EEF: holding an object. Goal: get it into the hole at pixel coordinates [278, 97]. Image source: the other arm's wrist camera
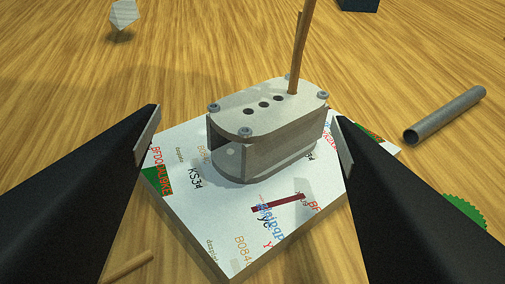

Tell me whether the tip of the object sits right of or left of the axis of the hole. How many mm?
Right, 6.0 mm
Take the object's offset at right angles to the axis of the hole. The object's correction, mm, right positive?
-6.0 mm
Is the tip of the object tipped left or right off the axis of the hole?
Left
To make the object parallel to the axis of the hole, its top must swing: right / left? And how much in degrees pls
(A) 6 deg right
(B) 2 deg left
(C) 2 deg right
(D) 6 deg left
D
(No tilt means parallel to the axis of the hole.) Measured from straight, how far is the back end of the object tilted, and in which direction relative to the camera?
7°, away from the camera
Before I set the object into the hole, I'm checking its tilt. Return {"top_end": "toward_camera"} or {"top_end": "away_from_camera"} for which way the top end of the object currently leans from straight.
{"top_end": "away_from_camera"}
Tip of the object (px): (298, 48)
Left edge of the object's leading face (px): (293, 47)
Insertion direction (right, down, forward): [-0.05, 0.77, 0.64]
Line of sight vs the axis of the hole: 58 deg
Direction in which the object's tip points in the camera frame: [-0.17, 0.82, 0.55]
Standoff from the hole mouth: 24.8 mm
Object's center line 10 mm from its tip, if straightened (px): (301, 25)
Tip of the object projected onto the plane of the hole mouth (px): (291, 98)
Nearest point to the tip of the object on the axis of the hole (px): (284, 47)
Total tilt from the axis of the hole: 9 deg
